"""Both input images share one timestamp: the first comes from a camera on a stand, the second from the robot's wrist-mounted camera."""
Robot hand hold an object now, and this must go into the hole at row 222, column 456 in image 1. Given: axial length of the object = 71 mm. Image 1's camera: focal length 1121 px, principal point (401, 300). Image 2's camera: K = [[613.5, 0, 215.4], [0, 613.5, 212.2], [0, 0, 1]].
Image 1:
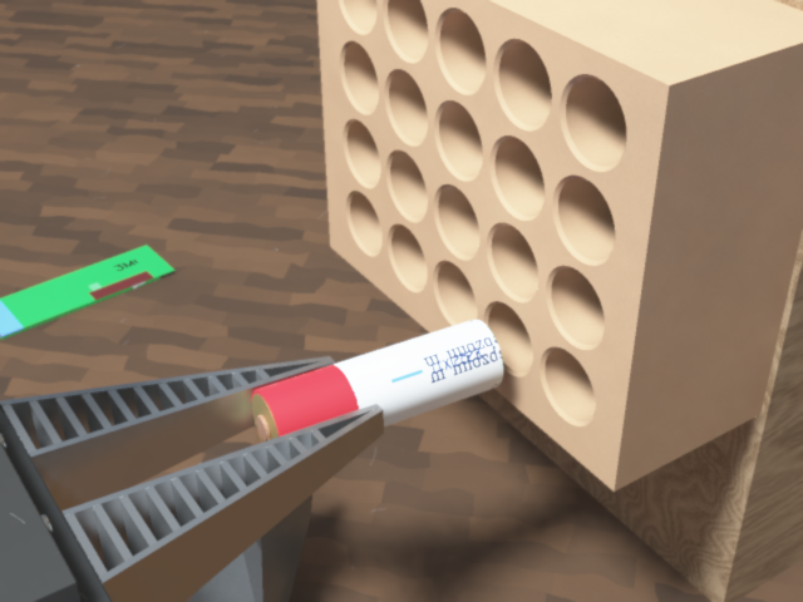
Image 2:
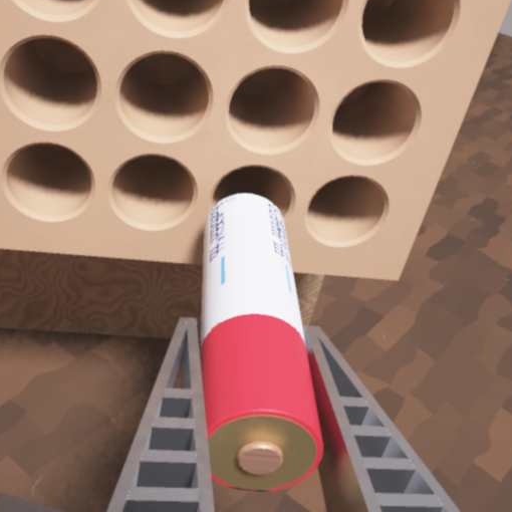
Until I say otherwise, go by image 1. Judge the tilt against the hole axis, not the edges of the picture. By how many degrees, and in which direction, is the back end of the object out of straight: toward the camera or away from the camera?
2.8°, away from the camera
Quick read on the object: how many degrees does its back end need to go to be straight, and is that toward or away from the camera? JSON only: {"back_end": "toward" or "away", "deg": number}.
{"back_end": "toward", "deg": 2.8}
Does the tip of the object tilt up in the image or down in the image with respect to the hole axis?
Down
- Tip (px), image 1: (484, 353)
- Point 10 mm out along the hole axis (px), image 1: (428, 232)
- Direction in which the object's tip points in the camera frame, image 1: [0.88, -0.27, 0.40]
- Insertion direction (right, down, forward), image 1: [0.83, -0.32, 0.45]
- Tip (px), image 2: (244, 227)
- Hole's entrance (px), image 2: (164, 98)
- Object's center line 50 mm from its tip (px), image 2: (253, 366)
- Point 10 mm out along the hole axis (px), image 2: (164, 115)
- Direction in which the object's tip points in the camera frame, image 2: [0.00, -0.52, 0.86]
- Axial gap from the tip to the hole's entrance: 6.5 mm
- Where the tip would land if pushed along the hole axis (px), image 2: (241, 214)
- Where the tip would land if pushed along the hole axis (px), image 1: (502, 345)
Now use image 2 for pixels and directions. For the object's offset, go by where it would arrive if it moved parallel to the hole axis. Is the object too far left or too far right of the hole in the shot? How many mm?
Right, 15.9 mm
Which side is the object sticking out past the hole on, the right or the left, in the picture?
right
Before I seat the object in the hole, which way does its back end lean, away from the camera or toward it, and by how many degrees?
Toward the camera, by 2.2 degrees.
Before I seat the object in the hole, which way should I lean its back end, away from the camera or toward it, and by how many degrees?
Away from the camera, by 2.2 degrees.
